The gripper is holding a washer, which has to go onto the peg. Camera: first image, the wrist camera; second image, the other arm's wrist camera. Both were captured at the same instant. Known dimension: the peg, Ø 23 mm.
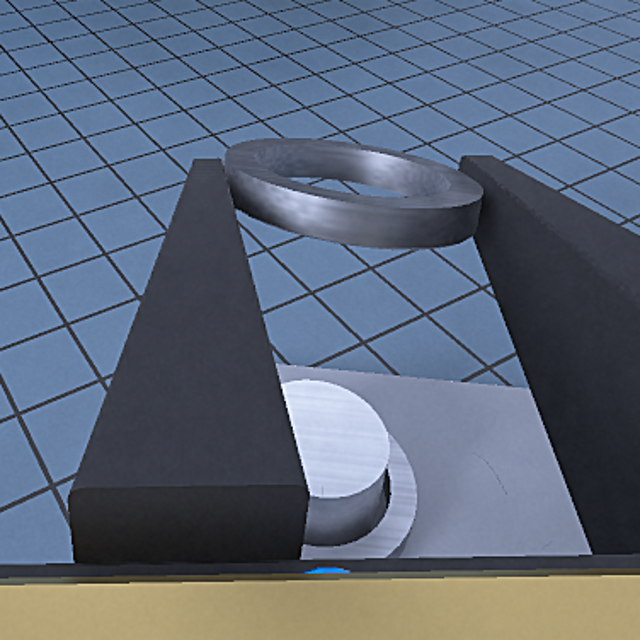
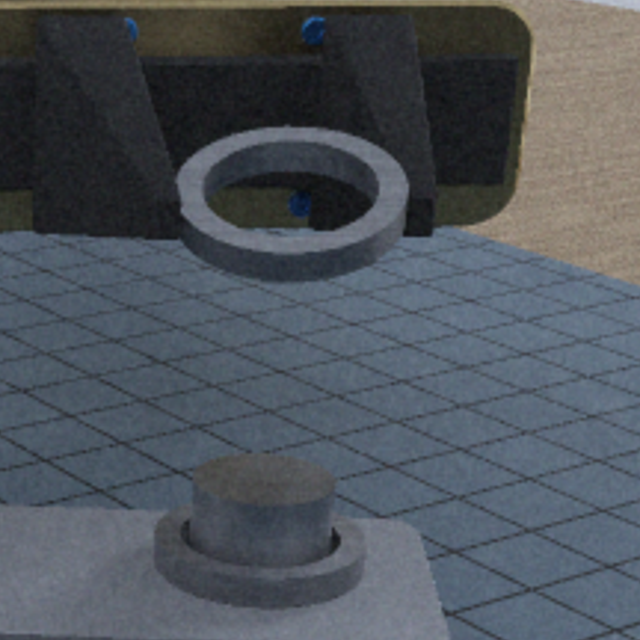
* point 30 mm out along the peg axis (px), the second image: [278, 298]
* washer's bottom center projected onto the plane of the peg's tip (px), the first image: [314, 416]
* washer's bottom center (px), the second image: [288, 217]

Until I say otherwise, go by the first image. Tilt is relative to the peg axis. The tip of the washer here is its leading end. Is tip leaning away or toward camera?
toward

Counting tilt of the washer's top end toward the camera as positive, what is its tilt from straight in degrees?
-19°
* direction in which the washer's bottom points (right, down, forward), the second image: [0.08, 0.71, 0.71]
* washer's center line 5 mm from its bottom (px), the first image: [349, 170]
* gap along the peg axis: 43.6 mm
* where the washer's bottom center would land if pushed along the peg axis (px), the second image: [268, 487]
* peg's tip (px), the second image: [264, 478]
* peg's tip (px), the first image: [317, 434]
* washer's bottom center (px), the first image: [344, 204]
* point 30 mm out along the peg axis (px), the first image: [338, 296]

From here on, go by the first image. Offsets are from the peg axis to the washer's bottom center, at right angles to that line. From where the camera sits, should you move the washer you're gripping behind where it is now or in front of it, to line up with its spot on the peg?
In front

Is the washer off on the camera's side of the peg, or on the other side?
the other side
